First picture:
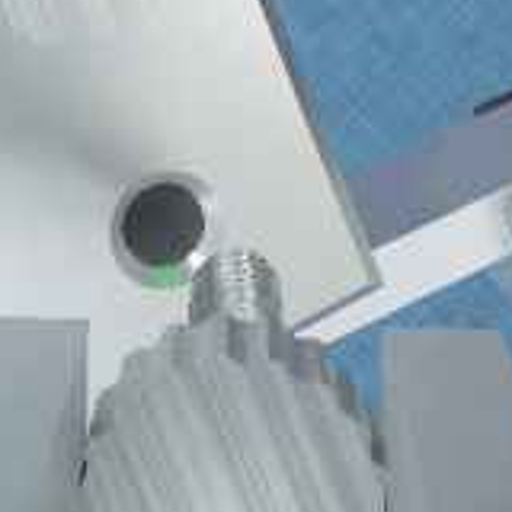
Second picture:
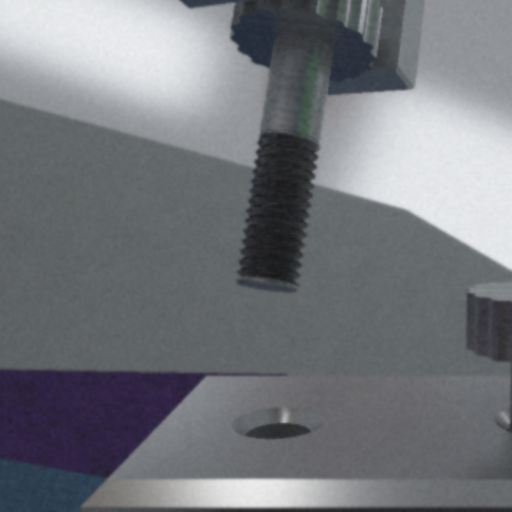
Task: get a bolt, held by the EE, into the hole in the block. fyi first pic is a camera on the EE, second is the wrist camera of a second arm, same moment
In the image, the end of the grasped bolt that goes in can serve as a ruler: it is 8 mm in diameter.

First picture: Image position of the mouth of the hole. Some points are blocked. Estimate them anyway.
[167, 230]
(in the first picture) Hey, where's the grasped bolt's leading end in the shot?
[236, 292]
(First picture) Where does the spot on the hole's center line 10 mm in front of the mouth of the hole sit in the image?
[195, 262]
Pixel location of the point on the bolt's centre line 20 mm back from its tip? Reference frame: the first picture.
[234, 387]
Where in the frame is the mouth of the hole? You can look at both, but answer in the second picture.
[278, 422]
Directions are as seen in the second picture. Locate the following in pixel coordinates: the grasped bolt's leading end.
[267, 287]
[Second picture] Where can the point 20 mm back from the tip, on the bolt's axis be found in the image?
[290, 133]
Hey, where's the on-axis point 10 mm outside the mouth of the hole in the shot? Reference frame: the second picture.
[277, 344]
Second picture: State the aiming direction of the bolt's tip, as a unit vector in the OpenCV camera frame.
[-0.12, 0.97, -0.19]
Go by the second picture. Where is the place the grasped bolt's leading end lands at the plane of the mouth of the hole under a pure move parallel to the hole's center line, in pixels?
[269, 425]
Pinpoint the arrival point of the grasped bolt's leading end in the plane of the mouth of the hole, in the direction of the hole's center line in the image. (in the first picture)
[183, 232]
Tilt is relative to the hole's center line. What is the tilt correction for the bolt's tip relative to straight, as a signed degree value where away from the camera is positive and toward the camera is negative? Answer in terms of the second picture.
+15°
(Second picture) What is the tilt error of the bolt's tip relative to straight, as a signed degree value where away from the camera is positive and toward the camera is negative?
-15°
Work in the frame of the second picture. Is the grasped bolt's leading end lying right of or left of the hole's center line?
Left
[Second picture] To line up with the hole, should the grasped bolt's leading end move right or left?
Right
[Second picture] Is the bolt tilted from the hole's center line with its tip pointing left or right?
Left
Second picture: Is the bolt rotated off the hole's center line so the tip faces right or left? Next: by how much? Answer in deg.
9° left
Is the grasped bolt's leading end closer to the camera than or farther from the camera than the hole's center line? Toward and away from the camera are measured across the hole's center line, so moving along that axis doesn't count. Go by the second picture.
Closer
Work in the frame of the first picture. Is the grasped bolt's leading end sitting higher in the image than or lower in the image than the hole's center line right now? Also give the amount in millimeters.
0.4 mm lower
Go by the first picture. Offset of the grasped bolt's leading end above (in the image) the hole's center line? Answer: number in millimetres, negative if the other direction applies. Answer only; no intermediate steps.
-0.4
